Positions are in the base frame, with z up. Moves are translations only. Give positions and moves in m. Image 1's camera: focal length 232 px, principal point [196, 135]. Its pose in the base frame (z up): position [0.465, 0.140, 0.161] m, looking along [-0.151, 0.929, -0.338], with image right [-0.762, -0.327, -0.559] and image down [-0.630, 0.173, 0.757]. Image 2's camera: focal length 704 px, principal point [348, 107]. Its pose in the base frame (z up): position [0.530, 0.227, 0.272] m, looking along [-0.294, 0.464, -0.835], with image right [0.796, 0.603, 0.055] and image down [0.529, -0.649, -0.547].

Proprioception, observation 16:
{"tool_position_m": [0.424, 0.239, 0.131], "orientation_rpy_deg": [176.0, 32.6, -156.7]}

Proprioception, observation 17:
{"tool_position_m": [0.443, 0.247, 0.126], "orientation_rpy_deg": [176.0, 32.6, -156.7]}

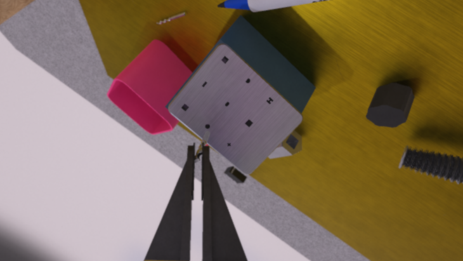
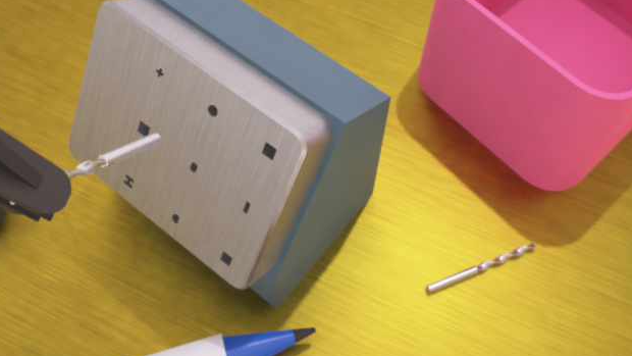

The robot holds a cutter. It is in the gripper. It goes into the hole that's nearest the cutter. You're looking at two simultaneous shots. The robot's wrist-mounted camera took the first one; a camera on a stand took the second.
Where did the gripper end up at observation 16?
[0.424, 0.239, 0.131]
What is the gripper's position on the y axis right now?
0.247 m
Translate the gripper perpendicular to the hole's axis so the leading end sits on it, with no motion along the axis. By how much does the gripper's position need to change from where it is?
[-0.001, 0.000, 0.000]
